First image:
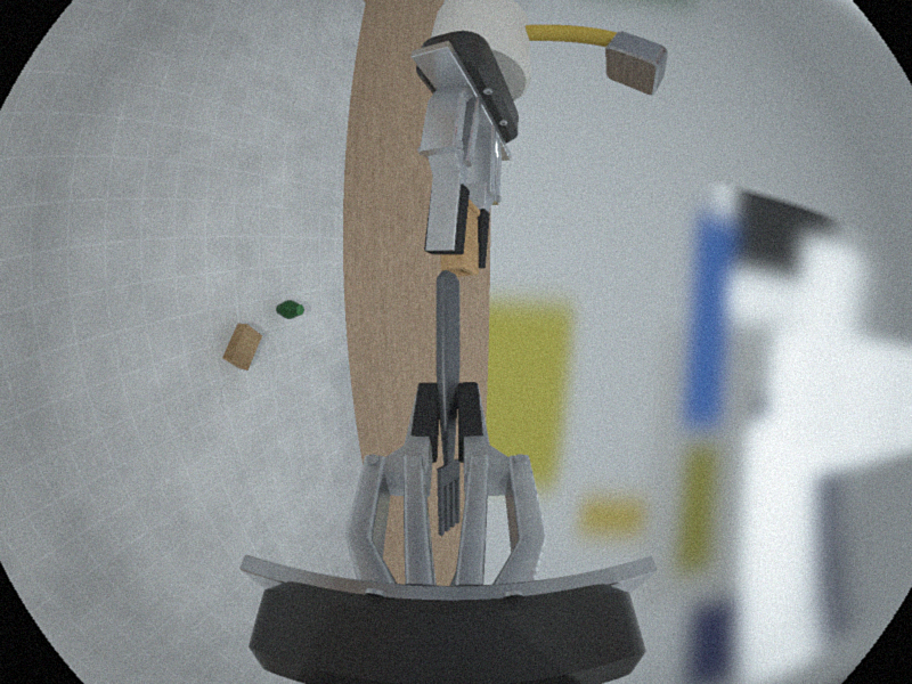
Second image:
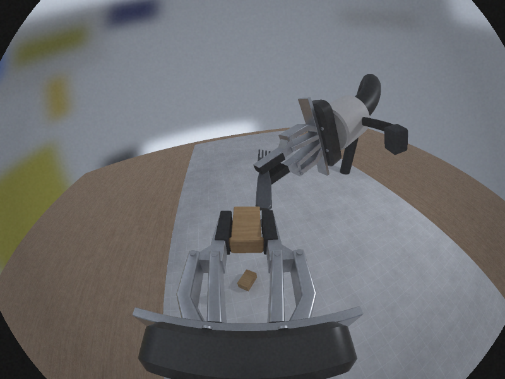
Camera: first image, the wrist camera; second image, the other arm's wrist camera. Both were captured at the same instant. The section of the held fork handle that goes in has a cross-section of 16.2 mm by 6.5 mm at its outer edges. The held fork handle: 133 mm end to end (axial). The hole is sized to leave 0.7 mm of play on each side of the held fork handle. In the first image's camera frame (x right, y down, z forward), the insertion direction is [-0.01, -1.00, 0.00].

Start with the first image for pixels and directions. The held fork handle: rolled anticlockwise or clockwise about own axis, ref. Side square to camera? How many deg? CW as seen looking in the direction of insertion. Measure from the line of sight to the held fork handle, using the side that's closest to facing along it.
32 degrees anticlockwise
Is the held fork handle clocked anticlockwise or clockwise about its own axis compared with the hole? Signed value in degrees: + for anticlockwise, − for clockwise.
+8
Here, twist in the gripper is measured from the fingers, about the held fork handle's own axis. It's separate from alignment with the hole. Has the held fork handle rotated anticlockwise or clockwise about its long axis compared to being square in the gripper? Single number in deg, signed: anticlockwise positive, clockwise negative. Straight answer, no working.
+30
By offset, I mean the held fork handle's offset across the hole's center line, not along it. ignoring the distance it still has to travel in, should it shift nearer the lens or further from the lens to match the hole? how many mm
further from the lens, 14.5 mm
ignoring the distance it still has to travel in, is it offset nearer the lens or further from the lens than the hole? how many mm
nearer the lens, 14.5 mm
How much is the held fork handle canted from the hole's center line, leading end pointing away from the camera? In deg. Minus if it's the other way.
+4
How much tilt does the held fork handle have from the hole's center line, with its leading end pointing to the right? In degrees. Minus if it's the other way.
+1
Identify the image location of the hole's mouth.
(460, 272)
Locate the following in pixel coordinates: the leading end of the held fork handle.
(448, 272)
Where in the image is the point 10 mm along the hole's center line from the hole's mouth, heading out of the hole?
(460, 290)
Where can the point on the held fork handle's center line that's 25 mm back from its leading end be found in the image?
(448, 322)
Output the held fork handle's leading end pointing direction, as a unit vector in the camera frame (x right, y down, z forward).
[0.00, -1.00, 0.08]
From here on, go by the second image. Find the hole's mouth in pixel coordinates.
(246, 211)
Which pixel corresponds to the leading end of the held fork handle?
(263, 209)
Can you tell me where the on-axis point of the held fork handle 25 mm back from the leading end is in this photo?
(264, 193)
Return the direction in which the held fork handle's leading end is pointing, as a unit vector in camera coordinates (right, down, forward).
[-0.04, 0.58, -0.81]
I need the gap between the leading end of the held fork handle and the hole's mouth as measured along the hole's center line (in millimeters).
3.0
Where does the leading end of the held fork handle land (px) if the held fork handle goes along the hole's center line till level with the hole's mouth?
(263, 211)
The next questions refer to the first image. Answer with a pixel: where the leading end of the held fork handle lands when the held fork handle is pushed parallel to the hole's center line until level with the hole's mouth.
(448, 266)
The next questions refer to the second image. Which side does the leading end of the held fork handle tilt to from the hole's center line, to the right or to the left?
Left
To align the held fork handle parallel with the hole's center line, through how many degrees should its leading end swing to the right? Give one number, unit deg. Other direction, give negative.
+4
